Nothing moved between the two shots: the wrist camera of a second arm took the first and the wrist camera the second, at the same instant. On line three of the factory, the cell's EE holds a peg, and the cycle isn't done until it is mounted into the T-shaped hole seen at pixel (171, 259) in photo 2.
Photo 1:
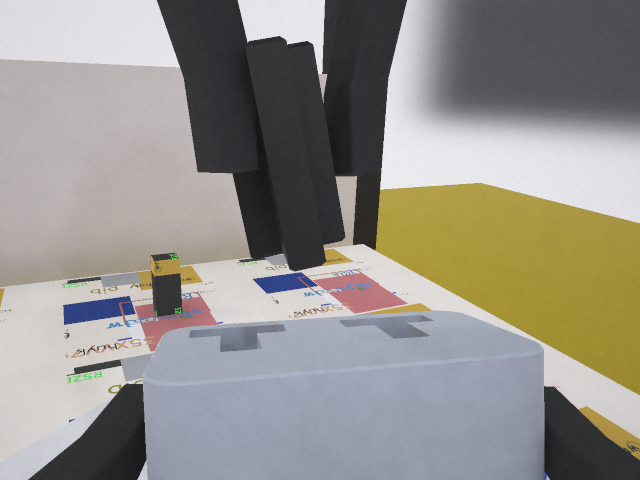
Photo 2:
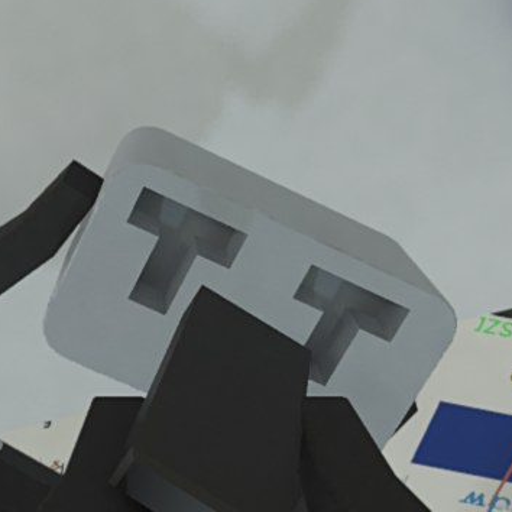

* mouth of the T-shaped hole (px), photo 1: (239, 337)
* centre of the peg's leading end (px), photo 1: (301, 255)
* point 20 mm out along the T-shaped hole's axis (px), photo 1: (235, 244)
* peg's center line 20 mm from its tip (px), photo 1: (283, 159)
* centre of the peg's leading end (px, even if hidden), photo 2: (226, 358)
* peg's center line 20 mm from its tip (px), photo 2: (203, 435)
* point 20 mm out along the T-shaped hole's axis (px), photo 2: (171, 305)
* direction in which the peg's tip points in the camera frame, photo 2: [0.25, -0.33, 0.91]
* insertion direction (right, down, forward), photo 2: [0.00, -0.25, 0.97]
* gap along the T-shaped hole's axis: 18 mm
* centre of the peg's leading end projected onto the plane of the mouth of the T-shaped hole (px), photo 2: (219, 312)
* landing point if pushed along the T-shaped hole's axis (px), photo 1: (304, 339)

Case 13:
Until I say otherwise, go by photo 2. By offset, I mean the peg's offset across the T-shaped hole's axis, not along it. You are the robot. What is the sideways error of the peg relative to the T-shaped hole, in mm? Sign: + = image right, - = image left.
+8 mm

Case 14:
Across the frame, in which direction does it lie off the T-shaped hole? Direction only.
right

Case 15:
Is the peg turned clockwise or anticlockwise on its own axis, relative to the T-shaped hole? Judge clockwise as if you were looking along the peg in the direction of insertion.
clockwise

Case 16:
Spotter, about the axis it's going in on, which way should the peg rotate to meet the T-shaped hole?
Counterclockwise

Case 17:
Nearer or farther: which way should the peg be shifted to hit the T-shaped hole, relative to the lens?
Nearer

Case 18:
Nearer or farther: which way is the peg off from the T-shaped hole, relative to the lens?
Farther

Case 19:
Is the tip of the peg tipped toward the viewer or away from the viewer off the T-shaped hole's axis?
toward

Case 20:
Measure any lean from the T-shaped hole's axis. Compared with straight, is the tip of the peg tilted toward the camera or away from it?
The tip is tilted 3.6° toward the camera.

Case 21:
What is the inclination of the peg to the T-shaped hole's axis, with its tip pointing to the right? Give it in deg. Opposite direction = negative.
14.5

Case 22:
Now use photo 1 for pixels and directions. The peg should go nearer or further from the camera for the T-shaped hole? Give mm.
Further, 4 mm.
